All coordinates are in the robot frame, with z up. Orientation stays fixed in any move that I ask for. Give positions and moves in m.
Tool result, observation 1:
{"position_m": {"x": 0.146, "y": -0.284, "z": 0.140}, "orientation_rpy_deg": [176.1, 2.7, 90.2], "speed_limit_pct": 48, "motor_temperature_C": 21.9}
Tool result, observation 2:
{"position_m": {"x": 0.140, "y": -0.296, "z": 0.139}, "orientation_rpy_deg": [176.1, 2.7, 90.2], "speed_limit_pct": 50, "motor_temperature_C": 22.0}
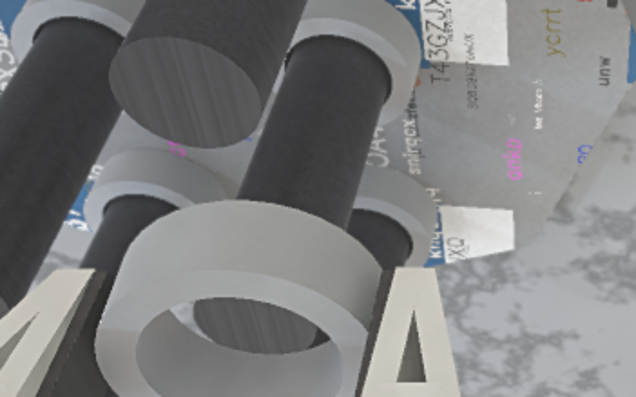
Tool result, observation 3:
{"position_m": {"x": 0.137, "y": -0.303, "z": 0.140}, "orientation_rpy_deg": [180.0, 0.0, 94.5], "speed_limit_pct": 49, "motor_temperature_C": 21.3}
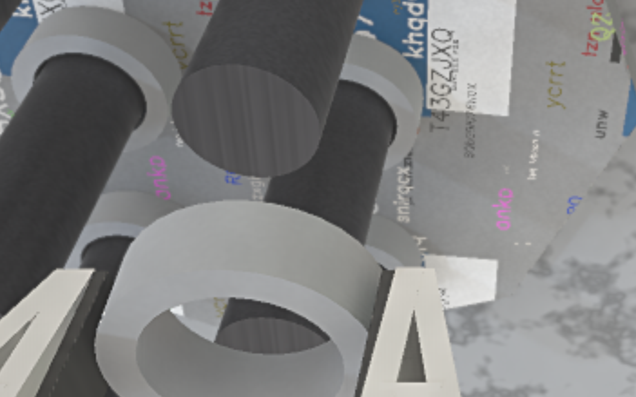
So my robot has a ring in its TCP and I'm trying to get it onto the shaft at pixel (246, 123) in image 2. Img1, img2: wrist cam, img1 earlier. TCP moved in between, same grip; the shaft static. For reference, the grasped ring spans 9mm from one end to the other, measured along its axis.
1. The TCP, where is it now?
{"x": 0.137, "y": -0.303, "z": 0.140}

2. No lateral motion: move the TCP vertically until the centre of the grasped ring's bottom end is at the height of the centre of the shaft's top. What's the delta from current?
{"x": 0.000, "y": 0.000, "z": -0.027}
